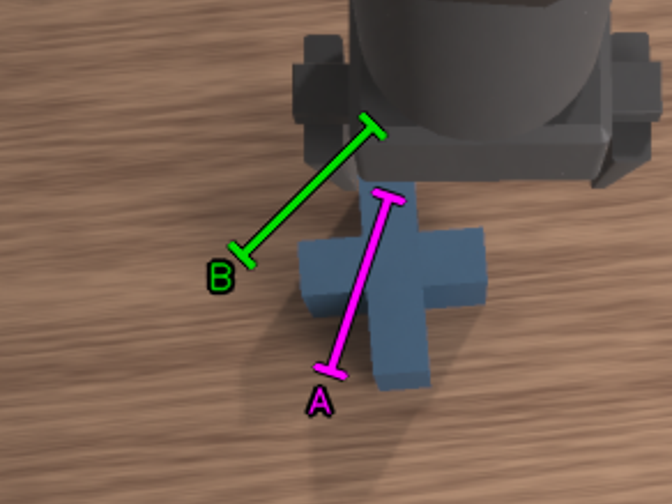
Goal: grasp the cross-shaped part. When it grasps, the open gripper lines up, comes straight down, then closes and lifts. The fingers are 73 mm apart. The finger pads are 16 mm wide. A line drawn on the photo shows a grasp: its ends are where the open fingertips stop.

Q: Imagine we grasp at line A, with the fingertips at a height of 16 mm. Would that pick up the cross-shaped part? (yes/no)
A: no
